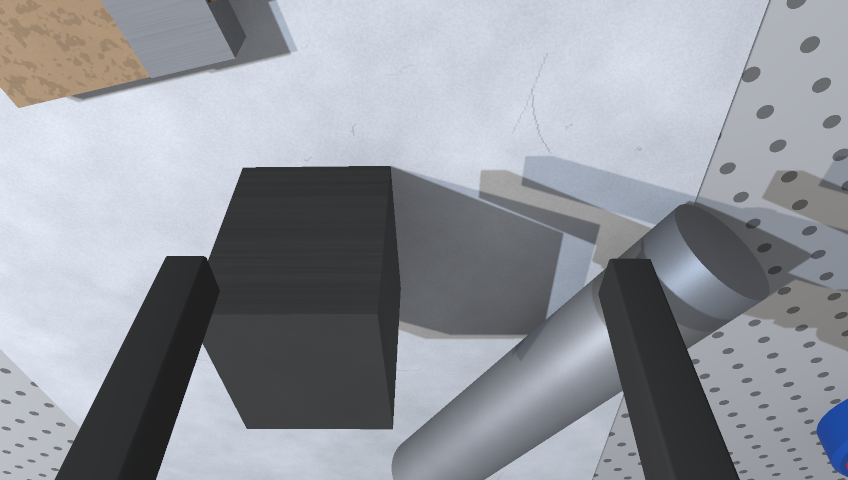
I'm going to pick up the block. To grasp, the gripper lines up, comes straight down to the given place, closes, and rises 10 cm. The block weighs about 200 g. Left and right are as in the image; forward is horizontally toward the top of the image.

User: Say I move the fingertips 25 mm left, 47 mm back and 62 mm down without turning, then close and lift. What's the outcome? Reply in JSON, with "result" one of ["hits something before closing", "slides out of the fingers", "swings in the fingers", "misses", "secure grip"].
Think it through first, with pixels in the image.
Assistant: Open fingertips: (225, 229) and (467, 230)
Their height above the table: 13 mm
Way in: clear.
The fingers overlap it by 51 mm from their tips.
Width at the pads: 51 mm
Once gripped, the pads press on it head-on.
Weight: about 200 g
Center of mass: (318, 298), 15 mm horizontally from the middle of where it's gripped
The pads can hold that.
Answer: {"result": "secure grip"}

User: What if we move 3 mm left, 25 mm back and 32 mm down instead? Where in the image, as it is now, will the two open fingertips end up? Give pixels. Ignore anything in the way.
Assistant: (253, 248) and (550, 250)

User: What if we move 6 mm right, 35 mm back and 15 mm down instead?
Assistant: (281, 316) and (585, 318)
